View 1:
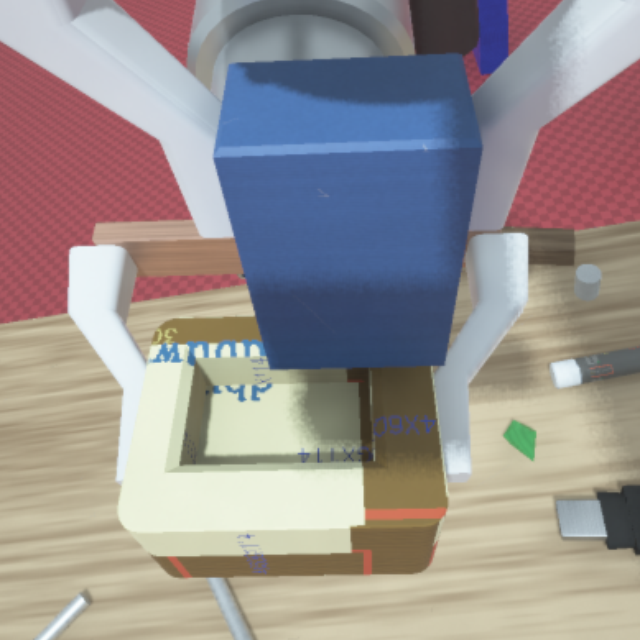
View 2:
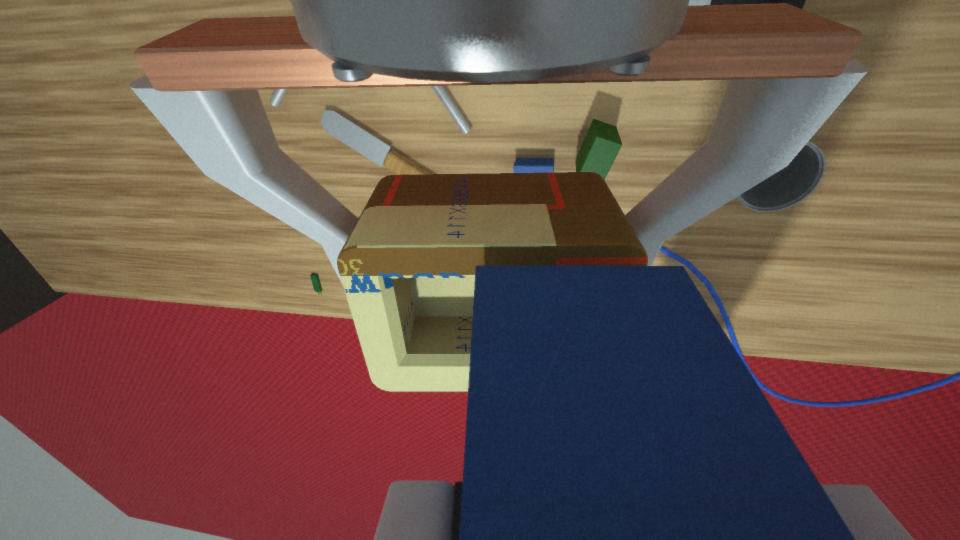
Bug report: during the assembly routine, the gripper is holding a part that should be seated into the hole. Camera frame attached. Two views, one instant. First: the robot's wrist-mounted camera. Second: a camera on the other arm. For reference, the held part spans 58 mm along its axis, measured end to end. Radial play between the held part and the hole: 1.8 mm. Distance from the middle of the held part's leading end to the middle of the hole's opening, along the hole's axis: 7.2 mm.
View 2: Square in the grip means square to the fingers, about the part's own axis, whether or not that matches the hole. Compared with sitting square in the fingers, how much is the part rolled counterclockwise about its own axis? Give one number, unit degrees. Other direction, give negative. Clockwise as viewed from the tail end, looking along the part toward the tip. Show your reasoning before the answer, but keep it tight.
Across its tip, its midline runs from (482, 304) to (660, 305)
Square in the fingers, that would run from (482, 304) to (660, 305)
So it's rolled about 0°
Final answer: 0

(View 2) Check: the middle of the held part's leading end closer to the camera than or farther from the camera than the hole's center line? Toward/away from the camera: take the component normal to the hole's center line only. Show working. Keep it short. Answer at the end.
View 2: tip at (570, 304), hole at (484, 325)
View 1: tip at (355, 326), hole at (278, 401)
Let g be the gap along the axis, d the offset away from view 2's camera, and s the offset to the right in view 2
s ≈ 16.7 mm
In view 2 it looks -3.8 mm out along the axis: 0.7 g + 0.7 d - 0.1 s = -3.8
In view 1 it looks 10.1 mm out along the axis: 0.44 g - 0.89 d - 0.12 s = 10.1
Solving: g = 7.1 mm, d = -10.1 mm
Final answer: closer

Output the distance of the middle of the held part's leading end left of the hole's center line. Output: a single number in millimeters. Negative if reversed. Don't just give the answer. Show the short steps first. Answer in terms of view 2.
Tip at (570, 304), hole at (484, 325)
Gap along the axis ≈ 7.2 mm
Pushed straight in, it lands at (564, 279)
Its miss has a component of 84.0 px right
Scale that way ≈ 5.01 px/mm
Offset = 84.0 / 5.01 = 16.8 mm
Final answer: -16.8
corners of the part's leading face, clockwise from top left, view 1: (279, 292), (429, 288), (439, 363), (275, 367)
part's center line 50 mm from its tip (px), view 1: (347, 144)
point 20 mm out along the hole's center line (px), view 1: (267, 350)
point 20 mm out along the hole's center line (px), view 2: (483, 409)
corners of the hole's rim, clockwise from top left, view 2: (389, 284), (578, 283), (565, 360), (405, 360)
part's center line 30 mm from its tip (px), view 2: (610, 483)
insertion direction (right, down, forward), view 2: [0.02, -0.59, 0.80]
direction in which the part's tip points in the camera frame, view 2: [0.03, -0.61, 0.79]
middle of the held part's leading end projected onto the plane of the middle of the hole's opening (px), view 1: (356, 345)

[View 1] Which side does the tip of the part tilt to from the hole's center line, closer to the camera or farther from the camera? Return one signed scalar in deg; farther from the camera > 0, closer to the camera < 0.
1
